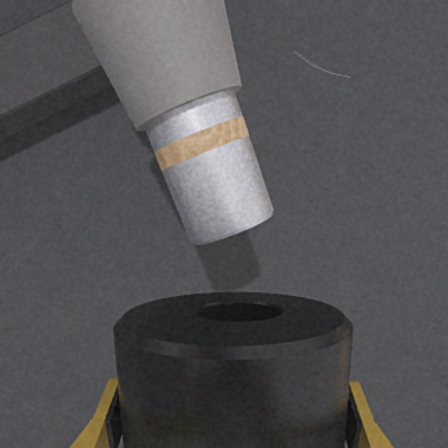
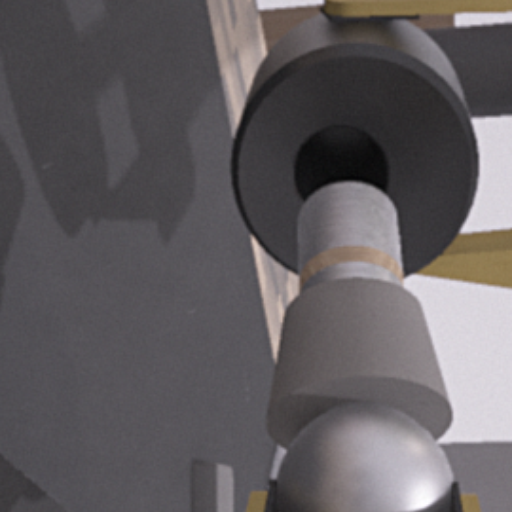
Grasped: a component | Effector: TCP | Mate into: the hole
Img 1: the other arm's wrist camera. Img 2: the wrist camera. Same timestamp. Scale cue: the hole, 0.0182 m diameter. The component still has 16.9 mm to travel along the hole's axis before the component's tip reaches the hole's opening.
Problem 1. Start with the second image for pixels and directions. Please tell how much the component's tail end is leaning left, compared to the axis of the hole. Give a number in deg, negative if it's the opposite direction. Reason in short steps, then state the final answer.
Tip at (347, 218)
50 mm back along its center line: (362, 465)
If it were straight, that would be at (344, 383)
The difference has a component of 21.1 px right
At about 7.19 px/mm, that's 21.1 / 7.19 = 2.9 mm
Its tail end leans asin(2.9 / 50) = 3° that way, so its tip points left
Answer: -3
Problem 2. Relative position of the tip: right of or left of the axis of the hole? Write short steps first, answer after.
Tip at (347, 218), hole at (340, 175)
Gap along the axis ≈ 16.9 mm
Pushed straight in, it lands at (347, 181)
Its miss has a component of 7.2 px right
Scale that way ≈ 5.16 px/mm
Offset = 7.2 / 5.16 = 1.4 mm
Answer: Right
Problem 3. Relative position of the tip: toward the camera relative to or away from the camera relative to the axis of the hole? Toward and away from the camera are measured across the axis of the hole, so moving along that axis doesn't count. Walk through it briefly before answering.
The second image: tip at (347, 218), hole at (340, 175)
The first image: tip at (232, 228), hole at (238, 310)
Let g be the gap along the axis, d the offset away from the second image's camera, and s the offset to the right in the second image
s ≈ 1.4 mm
In the second image it looks 7.2 mm out along the axis: 0.37 g + 0.93 d - 0.01 s = 7.2
In the first image it looks 16.1 mm out along the axis: 0.97 g - 0.23 s = 16.1
Solving: g = 16.9 mm, d = 1.0 mm
Answer: Away
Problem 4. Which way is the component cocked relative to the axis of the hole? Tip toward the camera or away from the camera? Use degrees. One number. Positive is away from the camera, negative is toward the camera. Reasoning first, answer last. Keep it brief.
Tip at (347, 218)
50 mm back along its center line: (362, 465)
If it were straight, that would be at (344, 383)
The difference has a component of 95.7 px away from the camera
At about 5.6 px/mm, that's 95.7 / 5.6 = 17.1 mm
Its tail end leans asin(17.1 / 50) = 20° that way, so its tip points toward the camera
Answer: -20
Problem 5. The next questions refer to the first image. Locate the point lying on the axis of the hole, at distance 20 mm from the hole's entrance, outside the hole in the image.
(238, 212)
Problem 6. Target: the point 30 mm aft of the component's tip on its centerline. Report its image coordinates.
(173, 66)
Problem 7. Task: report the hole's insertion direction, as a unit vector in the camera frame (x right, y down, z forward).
[0.01, 0.95, 0.32]
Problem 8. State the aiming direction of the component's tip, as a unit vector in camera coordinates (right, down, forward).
[0.35, 0.87, 0.35]
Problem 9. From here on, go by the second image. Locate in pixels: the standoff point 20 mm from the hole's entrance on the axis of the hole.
(339, 220)
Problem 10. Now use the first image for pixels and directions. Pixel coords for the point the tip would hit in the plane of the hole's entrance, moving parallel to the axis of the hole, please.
(233, 311)
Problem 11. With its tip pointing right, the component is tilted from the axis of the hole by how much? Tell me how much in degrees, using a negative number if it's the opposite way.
20
